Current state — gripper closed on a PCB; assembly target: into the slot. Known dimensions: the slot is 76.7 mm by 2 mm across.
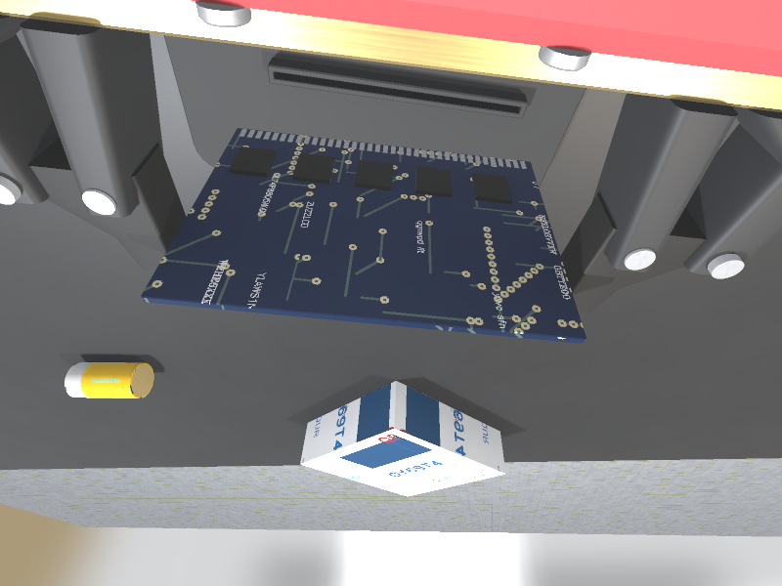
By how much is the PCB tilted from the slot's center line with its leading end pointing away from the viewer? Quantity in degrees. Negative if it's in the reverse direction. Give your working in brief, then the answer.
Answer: If it were straight, the PCB would be seen about 30° from end-on
It's seen about 30° from end-on
Its rear end leans 30 - 30 = 0°
Answer: 0
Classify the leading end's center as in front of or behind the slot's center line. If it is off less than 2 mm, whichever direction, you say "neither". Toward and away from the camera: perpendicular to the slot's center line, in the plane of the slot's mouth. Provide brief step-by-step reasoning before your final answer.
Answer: Leading end at [386, 147], slot at [399, 93]
Gap along the axis ≈ 30.6 mm
Pushed straight in, it lands at [391, 94]
Its miss has a component of 2.4 px away from the viewer
Scale that way ≈ 3.29 px/mm
Offset = 2.4 / 3.29 = 0.7 mm
Answer: neither
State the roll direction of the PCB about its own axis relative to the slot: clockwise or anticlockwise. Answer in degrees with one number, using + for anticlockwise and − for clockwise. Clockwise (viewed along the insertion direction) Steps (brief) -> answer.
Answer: Across its leading end, its midline runs from [244, 131] to [523, 163]
Matched to the slot, that would run from [244, 128] to [522, 165]
So it's rolled about 1° anticlockwise
Answer: 1
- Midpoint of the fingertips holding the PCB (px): [373, 274]
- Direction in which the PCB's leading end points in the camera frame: [0.05, -0.76, 0.64]
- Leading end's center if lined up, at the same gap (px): [395, 145]
